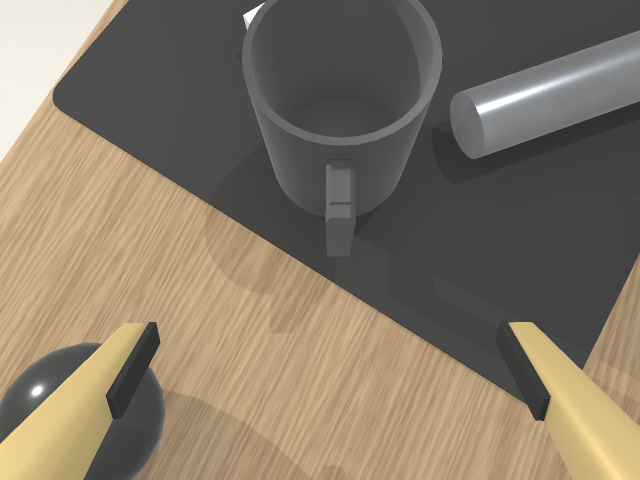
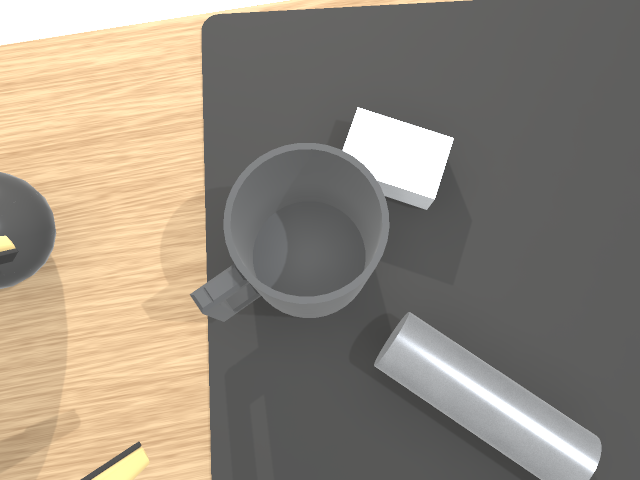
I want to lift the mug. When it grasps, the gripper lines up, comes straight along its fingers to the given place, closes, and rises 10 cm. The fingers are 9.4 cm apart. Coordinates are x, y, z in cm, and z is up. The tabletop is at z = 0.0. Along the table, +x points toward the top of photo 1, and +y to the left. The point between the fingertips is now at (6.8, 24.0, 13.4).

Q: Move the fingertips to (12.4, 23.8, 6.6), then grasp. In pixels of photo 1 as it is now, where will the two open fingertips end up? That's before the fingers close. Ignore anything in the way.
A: (228, 212) and (435, 210)

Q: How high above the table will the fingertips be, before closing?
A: 6.6 cm

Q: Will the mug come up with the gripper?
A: Yes
